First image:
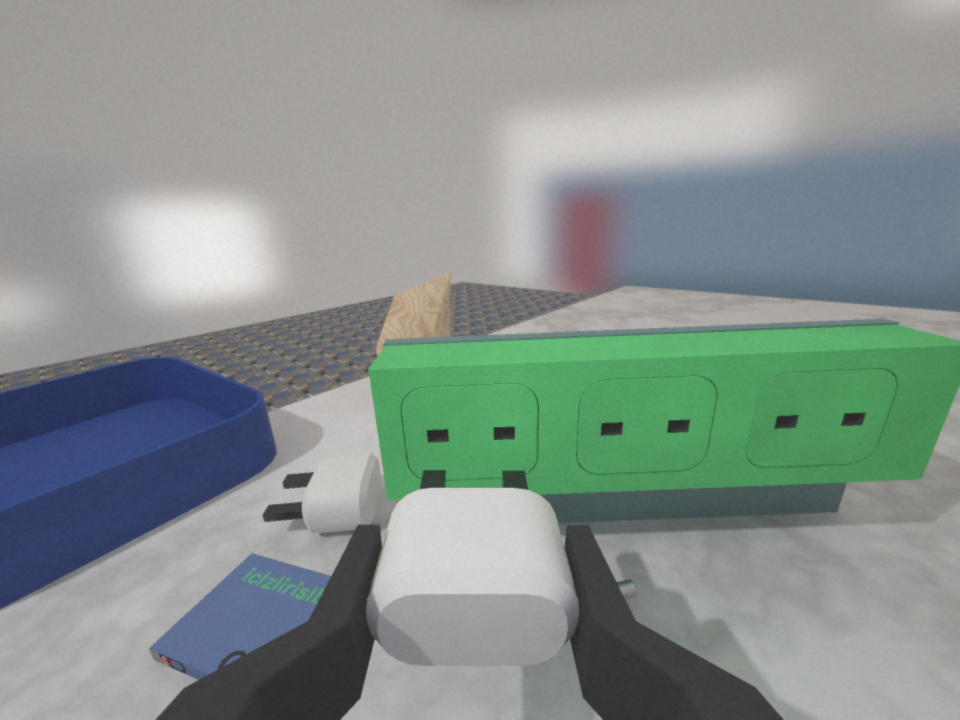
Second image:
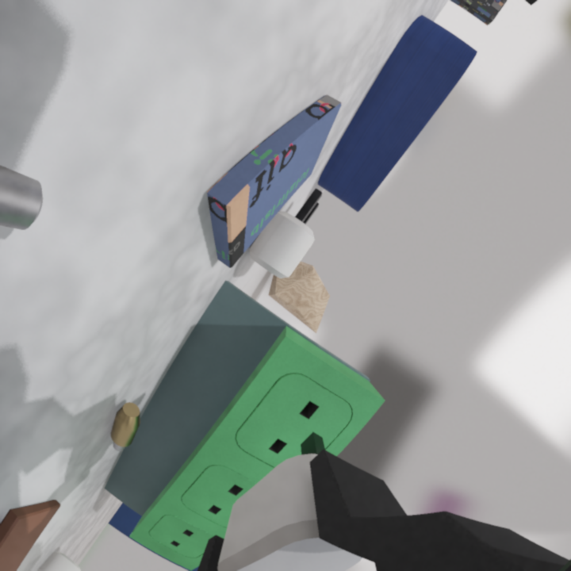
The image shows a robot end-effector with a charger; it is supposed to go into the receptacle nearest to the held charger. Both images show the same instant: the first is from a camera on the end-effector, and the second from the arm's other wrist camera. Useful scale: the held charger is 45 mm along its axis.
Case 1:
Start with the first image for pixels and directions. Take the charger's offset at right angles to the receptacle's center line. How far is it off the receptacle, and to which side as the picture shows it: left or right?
1 mm to the right
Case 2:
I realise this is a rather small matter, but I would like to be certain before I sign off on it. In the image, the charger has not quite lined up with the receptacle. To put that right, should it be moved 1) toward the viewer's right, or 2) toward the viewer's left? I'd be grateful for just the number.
2
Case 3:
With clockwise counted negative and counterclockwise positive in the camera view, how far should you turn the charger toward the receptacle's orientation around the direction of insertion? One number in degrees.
+3°
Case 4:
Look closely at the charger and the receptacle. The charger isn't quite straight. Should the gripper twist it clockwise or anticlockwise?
anticlockwise
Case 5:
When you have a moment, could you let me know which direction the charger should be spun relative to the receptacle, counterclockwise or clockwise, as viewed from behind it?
Counterclockwise
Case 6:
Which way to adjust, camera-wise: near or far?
Near.
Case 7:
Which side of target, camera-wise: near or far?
Far.
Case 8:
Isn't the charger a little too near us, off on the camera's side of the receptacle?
No
